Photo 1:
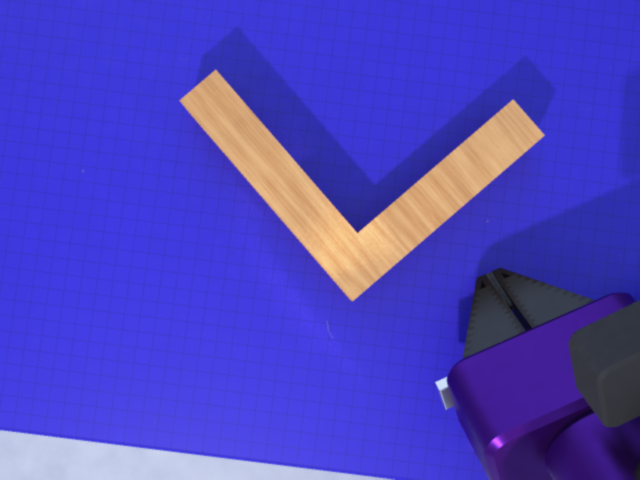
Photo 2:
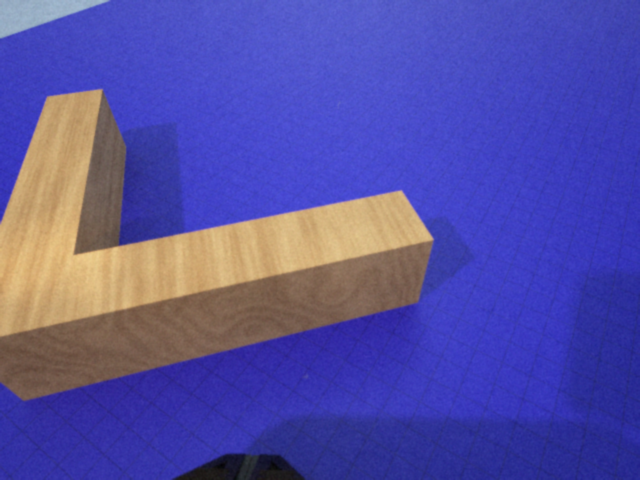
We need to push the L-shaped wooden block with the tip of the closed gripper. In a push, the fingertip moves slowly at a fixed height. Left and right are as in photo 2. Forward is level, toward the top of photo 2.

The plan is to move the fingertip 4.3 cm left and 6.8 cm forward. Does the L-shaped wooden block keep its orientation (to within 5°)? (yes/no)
yes
